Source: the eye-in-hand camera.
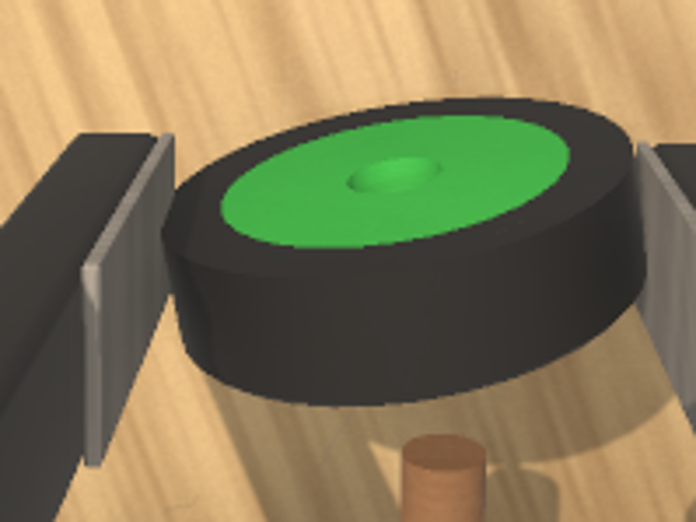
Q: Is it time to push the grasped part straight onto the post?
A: Not yet. Tilt the grasped part's tail end 10° right and 5° away from the camera, pivoting on its leading end. Move the grasped part 3 mm right and 6 mm towards the camera. Then guide it straight on.

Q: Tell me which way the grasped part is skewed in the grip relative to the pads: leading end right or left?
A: Right

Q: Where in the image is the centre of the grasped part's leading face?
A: [414, 292]

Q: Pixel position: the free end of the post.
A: [444, 452]

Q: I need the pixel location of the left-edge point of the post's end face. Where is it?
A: [401, 450]

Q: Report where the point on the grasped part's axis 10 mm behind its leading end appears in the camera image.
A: [398, 198]

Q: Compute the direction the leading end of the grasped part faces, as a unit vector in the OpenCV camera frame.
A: [0.16, 0.96, 0.22]

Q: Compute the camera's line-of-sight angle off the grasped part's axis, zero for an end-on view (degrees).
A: 66°

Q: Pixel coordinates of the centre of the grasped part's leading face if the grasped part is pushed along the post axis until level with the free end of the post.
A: [410, 424]
